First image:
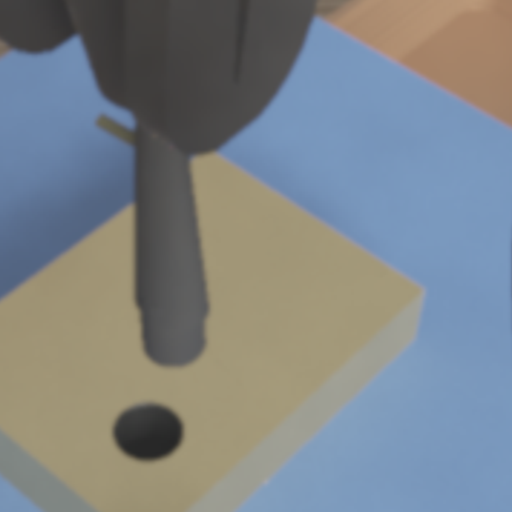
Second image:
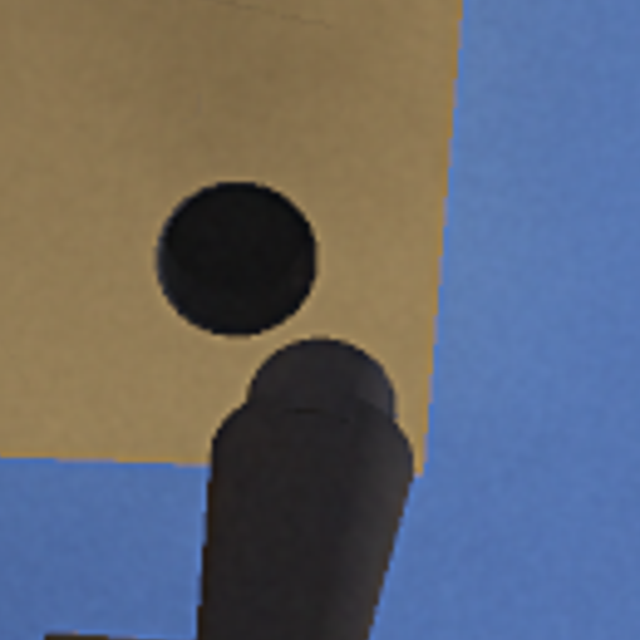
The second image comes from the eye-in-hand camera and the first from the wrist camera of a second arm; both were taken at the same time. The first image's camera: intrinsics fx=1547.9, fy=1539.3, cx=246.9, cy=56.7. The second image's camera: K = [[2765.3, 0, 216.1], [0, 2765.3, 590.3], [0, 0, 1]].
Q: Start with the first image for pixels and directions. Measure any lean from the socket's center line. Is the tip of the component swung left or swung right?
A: It's swung right.
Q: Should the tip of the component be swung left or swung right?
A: It should be swung left.
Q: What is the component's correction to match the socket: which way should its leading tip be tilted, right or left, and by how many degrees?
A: Left, 4 degrees
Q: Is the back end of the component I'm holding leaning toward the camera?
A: No.
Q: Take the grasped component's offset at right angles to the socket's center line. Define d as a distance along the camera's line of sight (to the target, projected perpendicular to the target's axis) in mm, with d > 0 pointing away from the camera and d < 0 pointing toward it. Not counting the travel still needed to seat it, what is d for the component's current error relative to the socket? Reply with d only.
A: -3
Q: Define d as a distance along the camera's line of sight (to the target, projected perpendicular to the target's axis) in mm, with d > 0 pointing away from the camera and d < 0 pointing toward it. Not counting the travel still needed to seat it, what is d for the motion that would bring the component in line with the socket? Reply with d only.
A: 3
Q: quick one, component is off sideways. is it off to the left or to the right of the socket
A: to the right
